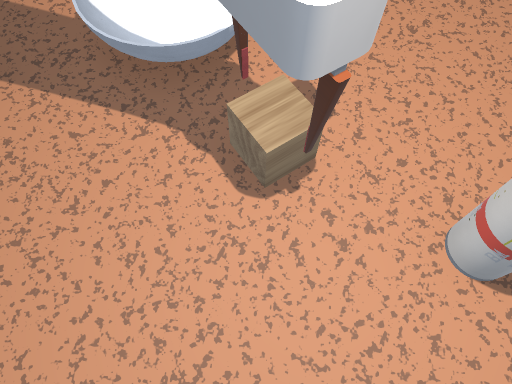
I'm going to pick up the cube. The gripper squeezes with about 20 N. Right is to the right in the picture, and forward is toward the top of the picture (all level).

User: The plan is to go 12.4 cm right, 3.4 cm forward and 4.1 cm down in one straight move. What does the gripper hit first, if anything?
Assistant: Nothing
